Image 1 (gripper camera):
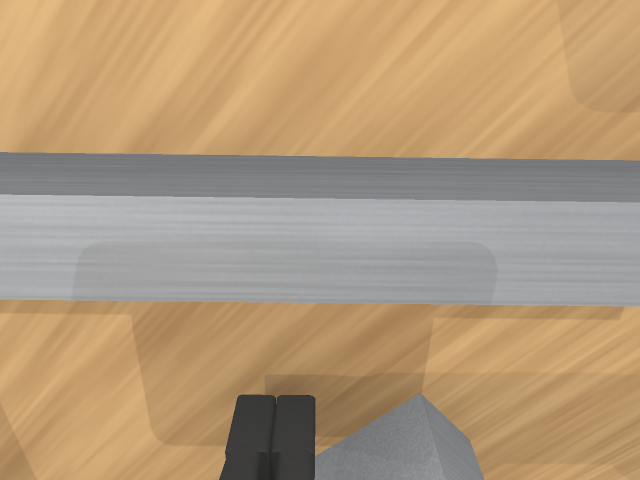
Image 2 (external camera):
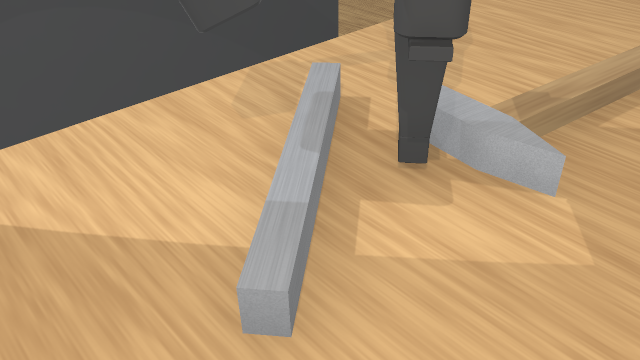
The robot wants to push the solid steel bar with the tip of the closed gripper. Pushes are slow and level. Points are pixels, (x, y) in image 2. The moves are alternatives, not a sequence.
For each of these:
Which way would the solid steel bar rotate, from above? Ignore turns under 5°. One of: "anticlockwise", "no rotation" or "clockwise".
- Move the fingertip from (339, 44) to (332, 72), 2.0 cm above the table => no rotation
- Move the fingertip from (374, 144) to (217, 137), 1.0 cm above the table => anticlockwise
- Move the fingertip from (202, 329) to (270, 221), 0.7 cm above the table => no rotation
